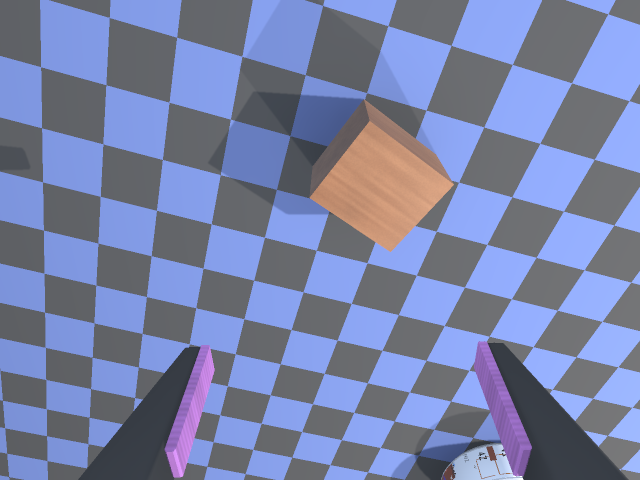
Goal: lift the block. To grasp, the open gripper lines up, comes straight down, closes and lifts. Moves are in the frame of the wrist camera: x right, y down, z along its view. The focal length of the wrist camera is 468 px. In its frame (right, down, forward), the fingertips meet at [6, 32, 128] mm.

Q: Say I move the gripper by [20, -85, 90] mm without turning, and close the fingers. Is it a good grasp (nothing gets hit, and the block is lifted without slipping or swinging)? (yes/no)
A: no

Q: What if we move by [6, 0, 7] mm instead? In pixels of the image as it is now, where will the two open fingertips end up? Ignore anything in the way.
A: [239, 349] and [488, 346]

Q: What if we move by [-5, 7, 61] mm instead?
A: [234, 336] and [413, 334]

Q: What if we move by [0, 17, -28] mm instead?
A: [183, 468] and [518, 467]

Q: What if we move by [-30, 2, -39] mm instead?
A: [13, 418] and [386, 415]

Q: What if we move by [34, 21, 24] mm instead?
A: [331, 402] and [555, 400]

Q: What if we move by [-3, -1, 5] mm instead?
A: [205, 350] and [458, 346]
